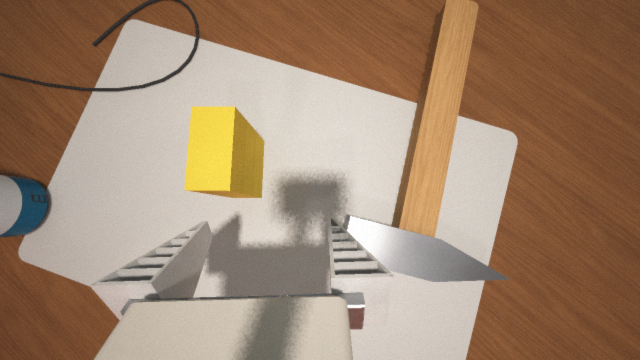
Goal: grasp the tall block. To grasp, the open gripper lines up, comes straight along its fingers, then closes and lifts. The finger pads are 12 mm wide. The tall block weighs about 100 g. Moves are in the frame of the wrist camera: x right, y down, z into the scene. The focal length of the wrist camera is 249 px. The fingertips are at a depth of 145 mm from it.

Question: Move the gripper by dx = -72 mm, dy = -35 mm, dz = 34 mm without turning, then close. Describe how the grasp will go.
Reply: A finger hits the tall block on the way in.

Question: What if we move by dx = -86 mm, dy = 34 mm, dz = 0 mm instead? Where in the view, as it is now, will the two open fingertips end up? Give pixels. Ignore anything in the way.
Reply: [62, 286] and [179, 282]

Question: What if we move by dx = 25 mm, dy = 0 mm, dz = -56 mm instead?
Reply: [212, 258] and [403, 252]
